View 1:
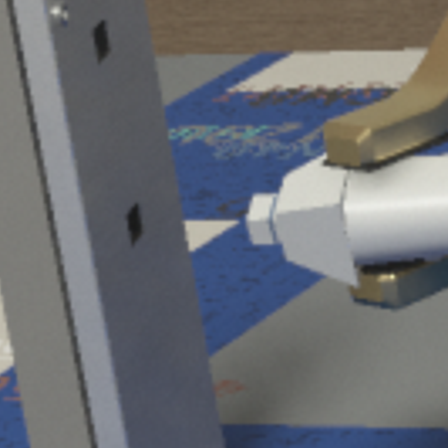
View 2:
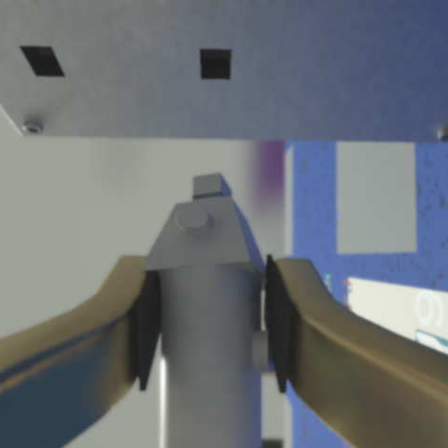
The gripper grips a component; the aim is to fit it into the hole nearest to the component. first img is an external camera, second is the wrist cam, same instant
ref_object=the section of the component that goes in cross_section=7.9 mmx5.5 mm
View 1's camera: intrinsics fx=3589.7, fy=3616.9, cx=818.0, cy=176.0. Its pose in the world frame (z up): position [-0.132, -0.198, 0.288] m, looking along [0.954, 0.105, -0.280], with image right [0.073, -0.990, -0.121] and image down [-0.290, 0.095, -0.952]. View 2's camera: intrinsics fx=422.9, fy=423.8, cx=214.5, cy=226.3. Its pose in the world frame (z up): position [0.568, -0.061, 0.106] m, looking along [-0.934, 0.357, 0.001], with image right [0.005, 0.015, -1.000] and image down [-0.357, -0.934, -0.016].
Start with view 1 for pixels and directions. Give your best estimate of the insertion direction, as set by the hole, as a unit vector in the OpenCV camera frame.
[-0.99, 0.10, 0.11]
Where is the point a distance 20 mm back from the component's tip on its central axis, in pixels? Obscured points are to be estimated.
(358, 211)
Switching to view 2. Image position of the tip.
(213, 183)
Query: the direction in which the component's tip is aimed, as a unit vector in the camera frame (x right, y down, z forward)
[0.00, -0.93, 0.36]
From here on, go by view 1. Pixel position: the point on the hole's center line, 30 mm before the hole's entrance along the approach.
(290, 208)
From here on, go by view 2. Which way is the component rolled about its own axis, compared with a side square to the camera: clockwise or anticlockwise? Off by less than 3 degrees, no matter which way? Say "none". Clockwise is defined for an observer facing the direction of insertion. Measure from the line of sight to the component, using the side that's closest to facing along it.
anticlockwise
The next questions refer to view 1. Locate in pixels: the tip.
(252, 220)
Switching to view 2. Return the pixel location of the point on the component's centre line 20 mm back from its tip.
(213, 282)
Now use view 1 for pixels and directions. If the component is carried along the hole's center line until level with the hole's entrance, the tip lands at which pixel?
(127, 232)
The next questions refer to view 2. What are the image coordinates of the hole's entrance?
(215, 64)
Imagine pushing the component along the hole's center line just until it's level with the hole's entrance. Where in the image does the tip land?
(215, 83)
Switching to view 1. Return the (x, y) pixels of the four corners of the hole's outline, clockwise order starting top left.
(137, 201), (143, 232), (132, 246), (126, 215)
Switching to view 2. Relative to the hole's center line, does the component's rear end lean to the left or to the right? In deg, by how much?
0.9 degrees right
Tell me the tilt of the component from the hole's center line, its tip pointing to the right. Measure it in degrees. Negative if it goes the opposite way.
-0.9
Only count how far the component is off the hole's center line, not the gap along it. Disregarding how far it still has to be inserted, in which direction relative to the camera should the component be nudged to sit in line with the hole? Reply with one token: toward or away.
toward
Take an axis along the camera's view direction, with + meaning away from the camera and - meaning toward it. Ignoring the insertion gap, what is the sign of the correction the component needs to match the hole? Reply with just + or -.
-
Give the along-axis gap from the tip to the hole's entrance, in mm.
24
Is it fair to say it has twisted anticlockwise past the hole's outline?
Yes
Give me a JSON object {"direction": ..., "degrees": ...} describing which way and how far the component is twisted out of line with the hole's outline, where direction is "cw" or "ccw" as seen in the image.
{"direction": "ccw", "degrees": 18.1}
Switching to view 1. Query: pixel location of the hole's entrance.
(135, 223)
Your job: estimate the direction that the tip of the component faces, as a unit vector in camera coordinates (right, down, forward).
[-0.99, 0.08, 0.10]
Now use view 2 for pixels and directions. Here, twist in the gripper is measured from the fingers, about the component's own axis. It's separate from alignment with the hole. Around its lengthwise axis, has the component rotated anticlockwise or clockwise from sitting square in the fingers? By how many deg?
18.1 degrees anticlockwise
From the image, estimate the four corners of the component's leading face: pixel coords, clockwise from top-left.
(193, 176), (220, 171), (232, 189), (206, 193)
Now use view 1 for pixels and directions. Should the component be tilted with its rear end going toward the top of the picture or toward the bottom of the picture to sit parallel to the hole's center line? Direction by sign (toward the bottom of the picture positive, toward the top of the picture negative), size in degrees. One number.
-0.9
